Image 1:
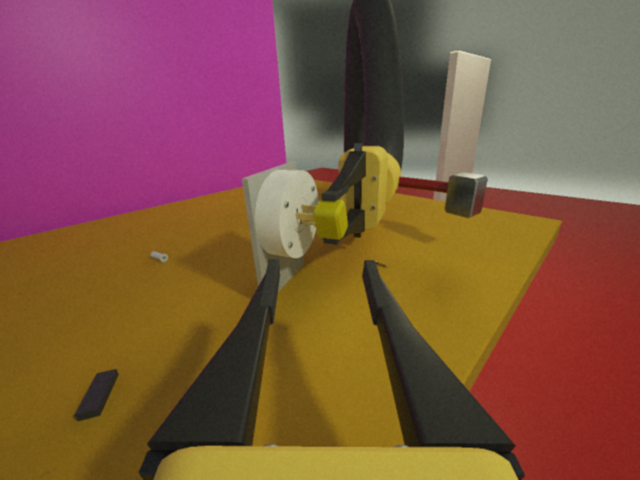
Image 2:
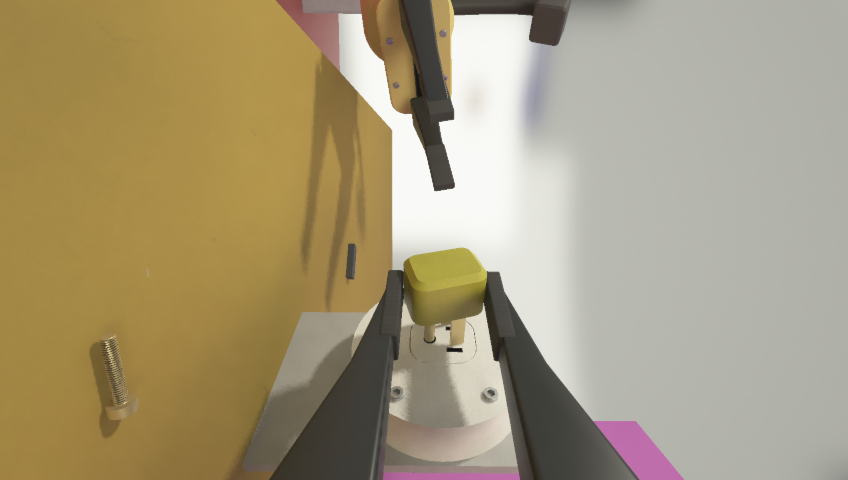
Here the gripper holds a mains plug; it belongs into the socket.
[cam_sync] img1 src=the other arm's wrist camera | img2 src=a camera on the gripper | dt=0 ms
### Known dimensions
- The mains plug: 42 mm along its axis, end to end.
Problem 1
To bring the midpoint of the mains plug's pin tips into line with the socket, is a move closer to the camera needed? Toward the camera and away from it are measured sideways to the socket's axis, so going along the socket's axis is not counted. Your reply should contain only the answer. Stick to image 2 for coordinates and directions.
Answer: yes
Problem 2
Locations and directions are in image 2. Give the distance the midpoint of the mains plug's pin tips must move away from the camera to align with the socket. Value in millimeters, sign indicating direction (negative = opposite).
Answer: -1.6
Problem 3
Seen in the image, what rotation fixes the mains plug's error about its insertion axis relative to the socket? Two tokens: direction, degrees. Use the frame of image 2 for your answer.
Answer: clockwise 17
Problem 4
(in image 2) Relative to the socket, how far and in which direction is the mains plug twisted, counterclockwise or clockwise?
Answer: It's twisted 17° counterclockwise.
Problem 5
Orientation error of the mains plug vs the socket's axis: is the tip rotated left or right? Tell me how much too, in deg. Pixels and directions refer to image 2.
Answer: 0°
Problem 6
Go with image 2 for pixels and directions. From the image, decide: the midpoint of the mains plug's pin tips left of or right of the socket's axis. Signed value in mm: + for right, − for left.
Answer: -0.6
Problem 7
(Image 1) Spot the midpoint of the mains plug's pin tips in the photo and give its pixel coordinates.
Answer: (300, 216)
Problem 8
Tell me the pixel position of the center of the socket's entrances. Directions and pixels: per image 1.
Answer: (300, 215)
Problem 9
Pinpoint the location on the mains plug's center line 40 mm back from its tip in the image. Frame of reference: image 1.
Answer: (341, 220)
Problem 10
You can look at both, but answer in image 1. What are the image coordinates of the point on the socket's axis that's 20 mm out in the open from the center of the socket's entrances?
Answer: (320, 216)
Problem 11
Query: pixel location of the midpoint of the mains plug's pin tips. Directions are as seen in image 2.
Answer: (441, 335)
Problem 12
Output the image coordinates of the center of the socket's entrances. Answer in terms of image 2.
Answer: (442, 338)
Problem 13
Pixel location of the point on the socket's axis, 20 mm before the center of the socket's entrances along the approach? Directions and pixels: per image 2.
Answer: (444, 306)
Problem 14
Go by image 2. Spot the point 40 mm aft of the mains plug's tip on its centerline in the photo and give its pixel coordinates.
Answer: (444, 267)
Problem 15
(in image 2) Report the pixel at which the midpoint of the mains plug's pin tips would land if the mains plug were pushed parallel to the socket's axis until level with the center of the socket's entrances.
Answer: (441, 336)
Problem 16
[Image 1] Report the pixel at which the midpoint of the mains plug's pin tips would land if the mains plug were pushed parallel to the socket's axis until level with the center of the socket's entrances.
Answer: (300, 216)
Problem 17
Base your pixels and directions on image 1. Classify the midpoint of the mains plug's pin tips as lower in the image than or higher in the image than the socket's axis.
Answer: lower
